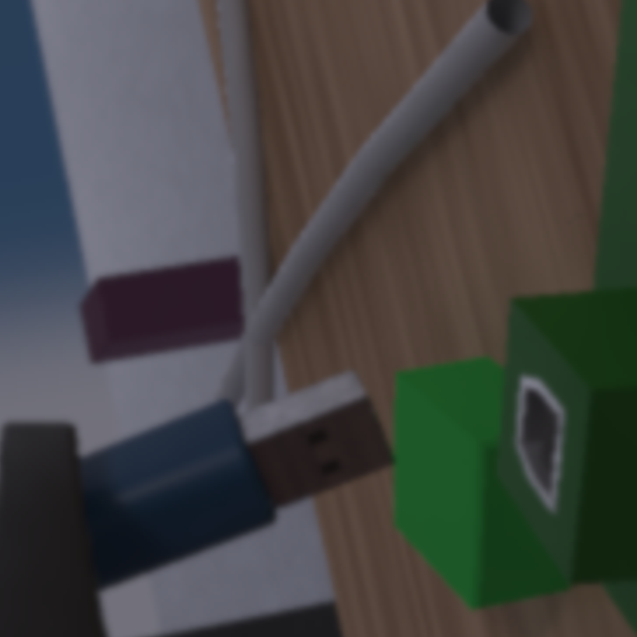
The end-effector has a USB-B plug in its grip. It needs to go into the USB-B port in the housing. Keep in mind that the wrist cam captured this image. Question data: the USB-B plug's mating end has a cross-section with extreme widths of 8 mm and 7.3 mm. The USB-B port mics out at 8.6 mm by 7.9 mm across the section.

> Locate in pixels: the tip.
(373, 410)

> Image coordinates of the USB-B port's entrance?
(538, 436)

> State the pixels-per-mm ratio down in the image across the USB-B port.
11.3

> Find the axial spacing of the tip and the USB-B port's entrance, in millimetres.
13

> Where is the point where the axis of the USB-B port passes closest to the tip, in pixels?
(394, 448)

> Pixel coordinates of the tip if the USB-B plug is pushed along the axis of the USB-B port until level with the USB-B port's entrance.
(510, 398)

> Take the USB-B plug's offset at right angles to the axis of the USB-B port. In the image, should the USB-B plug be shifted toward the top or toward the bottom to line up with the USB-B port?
Toward the bottom

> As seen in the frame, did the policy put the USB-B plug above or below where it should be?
Above

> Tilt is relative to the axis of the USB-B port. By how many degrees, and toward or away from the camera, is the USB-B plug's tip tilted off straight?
11 degrees, toward the camera.

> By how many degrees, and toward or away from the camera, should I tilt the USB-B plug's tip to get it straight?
11 degrees, away from the camera.

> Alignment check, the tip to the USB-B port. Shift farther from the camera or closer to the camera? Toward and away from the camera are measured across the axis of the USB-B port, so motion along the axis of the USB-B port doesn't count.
Closer

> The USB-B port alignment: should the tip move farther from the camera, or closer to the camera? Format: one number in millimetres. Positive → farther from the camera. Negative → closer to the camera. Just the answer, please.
-6

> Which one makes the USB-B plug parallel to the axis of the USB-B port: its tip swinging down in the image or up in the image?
Down

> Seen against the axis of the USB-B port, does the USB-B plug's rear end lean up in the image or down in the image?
Down
